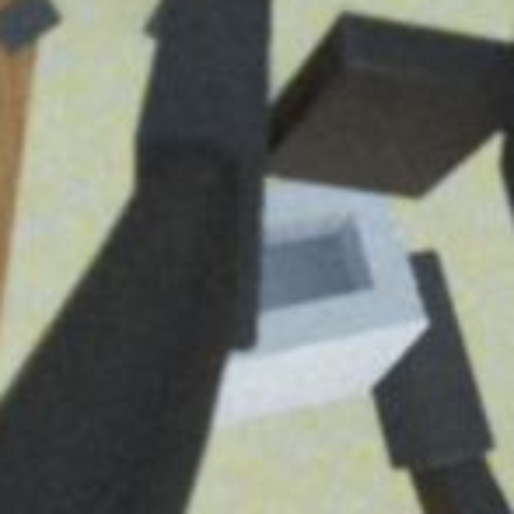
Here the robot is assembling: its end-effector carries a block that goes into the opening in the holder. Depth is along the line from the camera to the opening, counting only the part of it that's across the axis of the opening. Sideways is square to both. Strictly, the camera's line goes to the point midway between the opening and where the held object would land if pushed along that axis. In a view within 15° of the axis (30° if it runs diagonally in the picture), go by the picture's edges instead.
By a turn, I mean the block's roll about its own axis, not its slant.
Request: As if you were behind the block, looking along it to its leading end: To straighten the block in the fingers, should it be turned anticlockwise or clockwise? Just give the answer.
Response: clockwise
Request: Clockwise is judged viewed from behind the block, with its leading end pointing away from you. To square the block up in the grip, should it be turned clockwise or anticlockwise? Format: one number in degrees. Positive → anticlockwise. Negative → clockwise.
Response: -2.3
